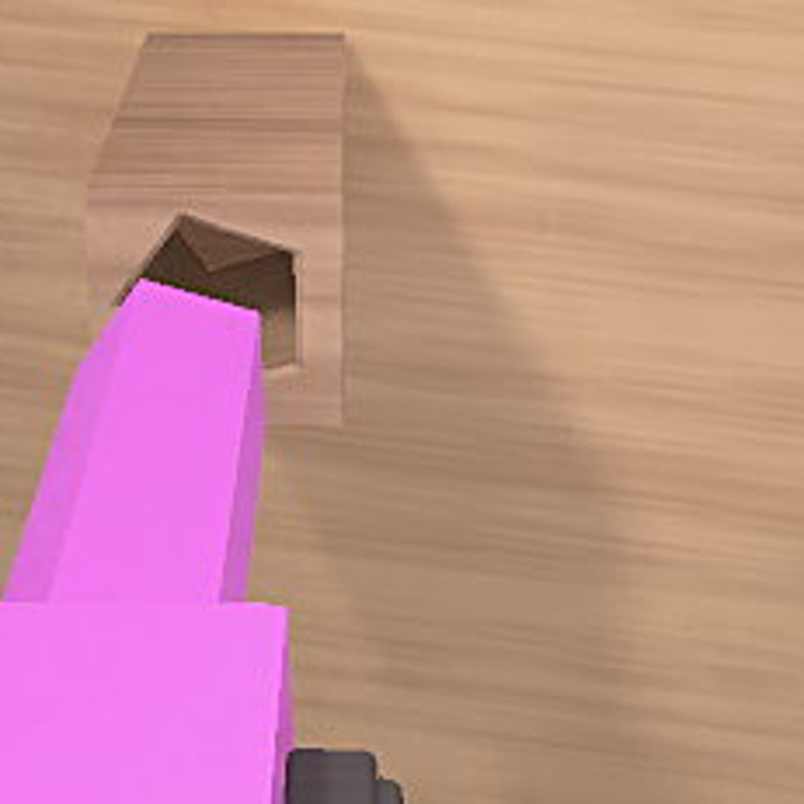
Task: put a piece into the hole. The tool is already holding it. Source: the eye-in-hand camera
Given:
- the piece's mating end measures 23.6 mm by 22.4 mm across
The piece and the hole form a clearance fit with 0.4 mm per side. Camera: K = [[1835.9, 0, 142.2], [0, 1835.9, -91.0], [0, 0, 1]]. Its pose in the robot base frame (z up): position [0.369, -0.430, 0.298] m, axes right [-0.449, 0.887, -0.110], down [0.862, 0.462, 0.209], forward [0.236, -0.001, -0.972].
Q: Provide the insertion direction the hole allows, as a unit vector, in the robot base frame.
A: [0.00, 0.00, -1.00]
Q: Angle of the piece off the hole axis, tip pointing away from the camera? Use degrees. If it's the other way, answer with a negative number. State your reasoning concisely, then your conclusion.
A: Tip at [178, 368]
50 mm back along its center line: [122, 629]
If it were straight, that would be at [130, 610]
The difference has a component of 20.2 px further from the camera
At about 9.49 px/mm, that's 20.2 / 9.49 = 2.1 mm
Its rear end leans asin(2.1 / 50) = 2° that way, so its tip points nearer to the camera
Answer: -2
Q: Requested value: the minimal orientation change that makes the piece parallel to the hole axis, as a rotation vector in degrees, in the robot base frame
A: [0, -2, 0]
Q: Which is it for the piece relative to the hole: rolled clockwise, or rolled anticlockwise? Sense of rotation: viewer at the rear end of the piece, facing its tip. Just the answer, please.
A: Anticlockwise
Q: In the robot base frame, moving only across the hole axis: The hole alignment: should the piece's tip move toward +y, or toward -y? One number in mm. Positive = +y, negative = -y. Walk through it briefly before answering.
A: Move to the right ≈ 3.1 mm, along [-0.30, 0.95, 0.00]
Move further from the camera ≈ 0.6 mm, along [0.95, 0.30, 0.00]
y: 3.1 × 0.95 + 0.6 × 0.3 = 3.1 mm
Answer: 3.1
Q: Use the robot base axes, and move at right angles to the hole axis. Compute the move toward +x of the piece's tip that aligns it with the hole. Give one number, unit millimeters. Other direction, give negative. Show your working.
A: Move to the right ≈ 3.1 mm, along [-0.30, 0.95, 0.00]
Move further from the camera ≈ 0.6 mm, along [0.95, 0.30, 0.00]
x: 3.1 × -0.3 + 0.6 × 0.95 = -0.4 mm
Answer: -0.4
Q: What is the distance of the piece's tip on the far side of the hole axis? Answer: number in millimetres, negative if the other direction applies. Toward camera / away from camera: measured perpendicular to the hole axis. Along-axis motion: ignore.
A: -0.6
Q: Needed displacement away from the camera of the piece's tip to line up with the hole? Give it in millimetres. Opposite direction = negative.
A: 0.6
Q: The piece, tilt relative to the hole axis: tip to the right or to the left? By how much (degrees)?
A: 0°
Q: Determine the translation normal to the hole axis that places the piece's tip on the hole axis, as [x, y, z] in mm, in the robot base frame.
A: [-0.4, 3.1, 0.0]
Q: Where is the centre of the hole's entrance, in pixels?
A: [214, 310]
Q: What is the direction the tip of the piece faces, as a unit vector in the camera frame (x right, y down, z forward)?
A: [0.12, -0.25, 0.96]
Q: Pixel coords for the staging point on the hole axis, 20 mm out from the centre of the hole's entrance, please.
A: [202, 380]
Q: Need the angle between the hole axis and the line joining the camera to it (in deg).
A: 25°
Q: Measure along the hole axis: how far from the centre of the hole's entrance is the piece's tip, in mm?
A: 19.4 mm
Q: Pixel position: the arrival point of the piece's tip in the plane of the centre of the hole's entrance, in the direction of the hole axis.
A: [192, 301]
